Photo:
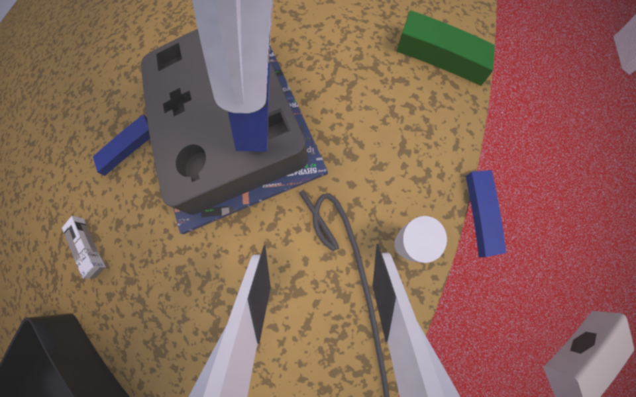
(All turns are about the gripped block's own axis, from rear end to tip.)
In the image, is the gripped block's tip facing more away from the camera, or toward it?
Away
